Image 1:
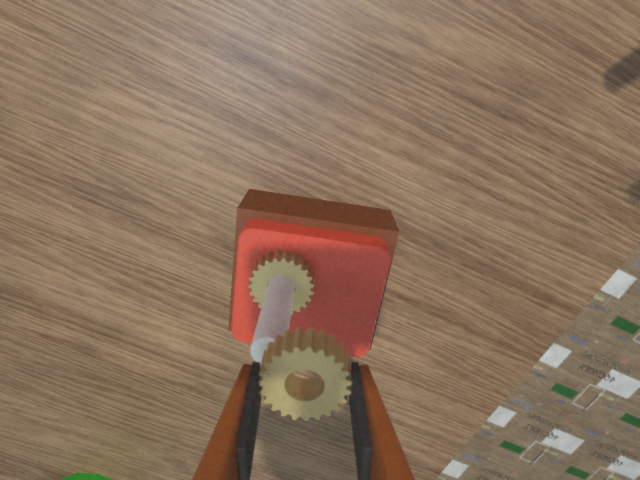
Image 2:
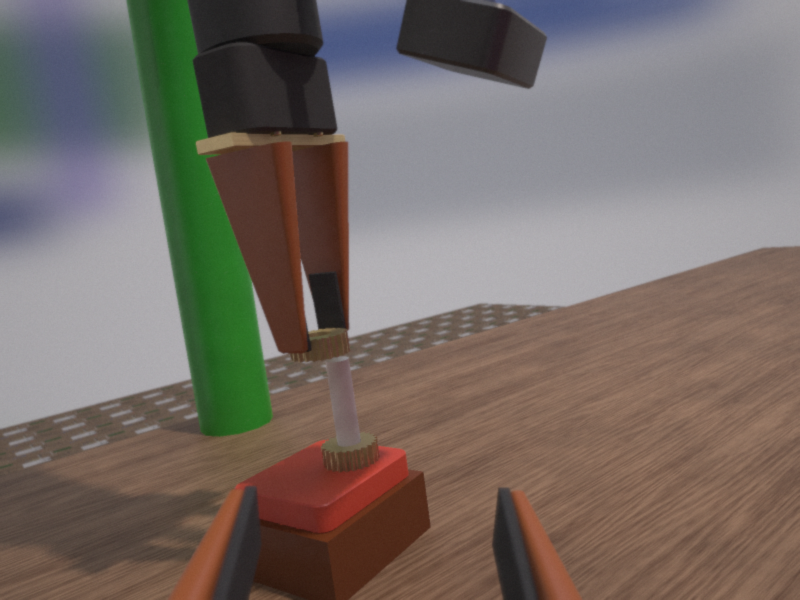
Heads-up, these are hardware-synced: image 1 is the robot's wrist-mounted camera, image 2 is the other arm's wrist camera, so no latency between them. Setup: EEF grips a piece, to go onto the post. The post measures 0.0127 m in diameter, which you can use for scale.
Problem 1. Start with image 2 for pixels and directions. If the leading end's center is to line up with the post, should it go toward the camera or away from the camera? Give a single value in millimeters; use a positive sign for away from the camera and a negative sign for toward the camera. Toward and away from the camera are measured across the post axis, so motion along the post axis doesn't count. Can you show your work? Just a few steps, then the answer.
Image 2: leading end at [320, 354], post at [337, 359]
Image 1: leading end at [306, 363], post at [267, 351]
Let g be the gap along the axis, d the offset away from image 2's camera, and s the offset to the right in image 2
s ≈ -8.0 mm
In image 2 it looks 3.7 mm out along the axis: 0.98 g + 0.2 d = 3.7
In image 1 it looks 14.0 mm across the axis (right is positive): -0.68 d - 0.73 s = 14.0
Solving: g = 6.2 mm, d = -12.0 mm
Answer: 12.0
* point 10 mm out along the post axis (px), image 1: [263, 370]
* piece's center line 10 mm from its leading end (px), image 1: [304, 383]
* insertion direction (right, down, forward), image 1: [0.02, -0.40, 0.92]
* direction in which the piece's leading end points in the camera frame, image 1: [0.02, -0.39, 0.92]
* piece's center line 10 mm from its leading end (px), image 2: [317, 335]
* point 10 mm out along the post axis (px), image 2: [334, 341]
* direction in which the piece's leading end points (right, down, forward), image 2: [0.13, 0.98, 0.13]
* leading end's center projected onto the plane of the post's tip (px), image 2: [322, 366]
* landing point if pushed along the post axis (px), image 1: [307, 352]
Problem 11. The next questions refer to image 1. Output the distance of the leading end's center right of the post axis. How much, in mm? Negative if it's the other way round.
14.2
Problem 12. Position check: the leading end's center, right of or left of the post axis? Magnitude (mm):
right, 14.2 mm
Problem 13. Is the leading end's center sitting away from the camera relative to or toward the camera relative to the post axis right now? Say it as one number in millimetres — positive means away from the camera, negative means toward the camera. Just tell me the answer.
-2.2
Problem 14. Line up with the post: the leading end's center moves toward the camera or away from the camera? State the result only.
away
